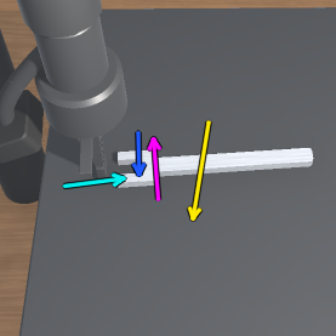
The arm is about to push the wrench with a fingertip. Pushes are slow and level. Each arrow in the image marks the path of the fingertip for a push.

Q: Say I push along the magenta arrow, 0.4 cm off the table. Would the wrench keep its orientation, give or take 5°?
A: No.
